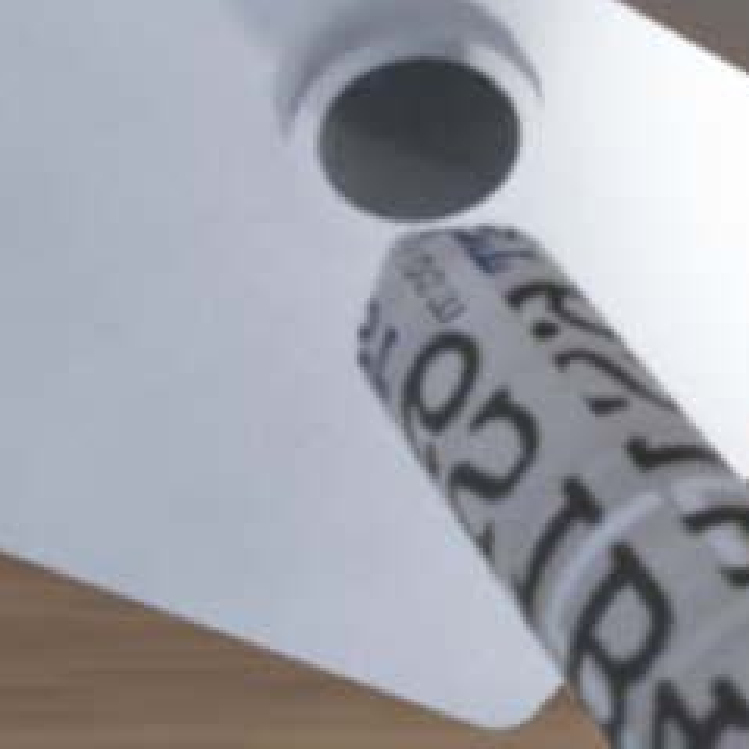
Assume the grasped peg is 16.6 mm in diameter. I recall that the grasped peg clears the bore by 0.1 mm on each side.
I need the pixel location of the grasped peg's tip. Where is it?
[409, 252]
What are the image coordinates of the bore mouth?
[420, 141]
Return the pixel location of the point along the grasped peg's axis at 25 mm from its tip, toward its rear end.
[545, 431]
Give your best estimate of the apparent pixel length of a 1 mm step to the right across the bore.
12.2
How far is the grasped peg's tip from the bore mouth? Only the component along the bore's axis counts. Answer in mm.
9.5 mm
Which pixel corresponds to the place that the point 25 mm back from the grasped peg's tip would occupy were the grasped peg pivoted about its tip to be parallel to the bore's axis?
[417, 472]
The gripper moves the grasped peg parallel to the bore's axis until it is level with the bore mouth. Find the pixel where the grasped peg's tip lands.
[407, 182]
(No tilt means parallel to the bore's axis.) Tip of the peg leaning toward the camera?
No
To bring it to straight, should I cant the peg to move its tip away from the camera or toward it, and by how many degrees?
Tip toward the camera, 2°
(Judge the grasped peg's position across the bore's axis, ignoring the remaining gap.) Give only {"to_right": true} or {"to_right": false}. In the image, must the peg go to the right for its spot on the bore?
{"to_right": true}
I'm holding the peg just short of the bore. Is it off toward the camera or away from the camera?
It's off away from the camera.
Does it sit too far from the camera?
Yes.
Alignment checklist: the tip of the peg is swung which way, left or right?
left
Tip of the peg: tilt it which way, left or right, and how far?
21° to the right
